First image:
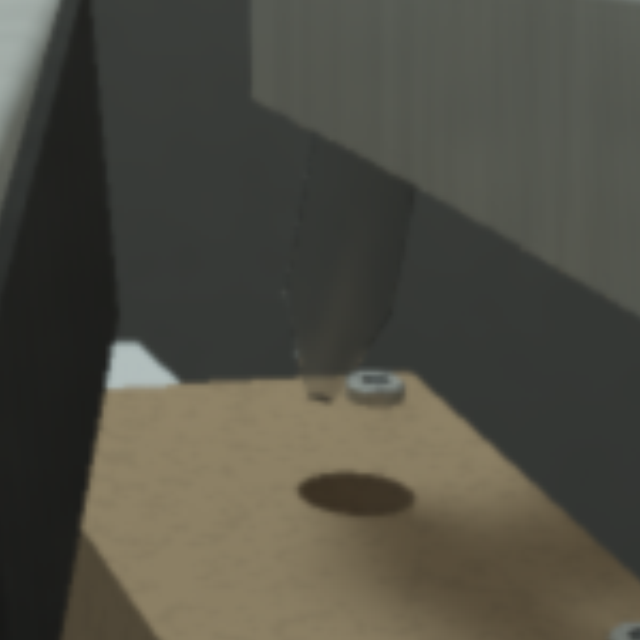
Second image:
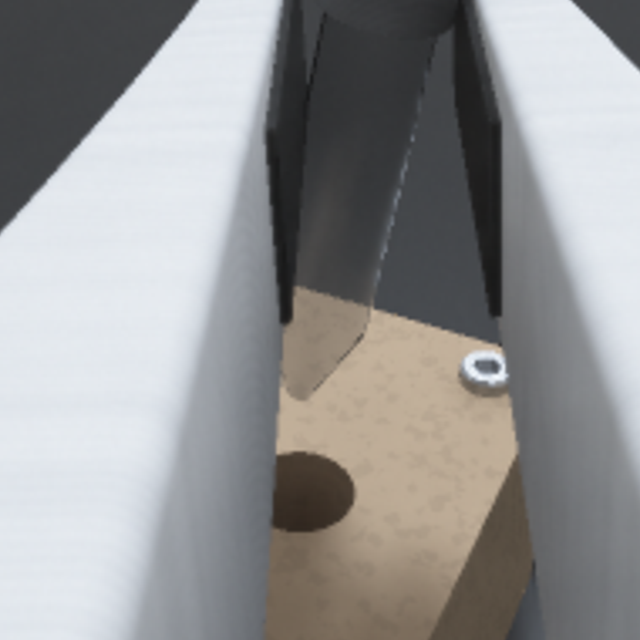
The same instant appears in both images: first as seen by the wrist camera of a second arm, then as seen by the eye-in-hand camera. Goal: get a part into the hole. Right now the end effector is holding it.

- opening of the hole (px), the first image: [356, 493]
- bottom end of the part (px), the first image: [320, 398]
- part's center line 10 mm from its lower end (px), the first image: [343, 274]
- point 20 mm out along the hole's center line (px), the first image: [375, 246]
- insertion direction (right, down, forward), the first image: [-0.07, 0.96, 0.26]
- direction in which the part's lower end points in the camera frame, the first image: [-0.18, 0.97, 0.16]
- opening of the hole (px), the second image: [299, 490]
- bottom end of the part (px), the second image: [299, 391]
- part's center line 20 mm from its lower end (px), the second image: [344, 187]
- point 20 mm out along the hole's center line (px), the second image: [306, 286]
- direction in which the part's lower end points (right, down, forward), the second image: [-0.18, 0.90, 0.40]
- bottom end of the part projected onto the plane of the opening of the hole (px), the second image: [296, 453]
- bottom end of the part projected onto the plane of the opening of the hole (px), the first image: [314, 477]
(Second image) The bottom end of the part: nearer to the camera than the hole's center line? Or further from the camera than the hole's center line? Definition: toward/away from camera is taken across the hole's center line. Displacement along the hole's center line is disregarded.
further
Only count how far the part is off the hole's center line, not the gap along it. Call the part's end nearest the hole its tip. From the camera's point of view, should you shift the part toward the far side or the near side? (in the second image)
The near side
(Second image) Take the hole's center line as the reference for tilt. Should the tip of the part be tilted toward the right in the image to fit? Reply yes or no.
yes
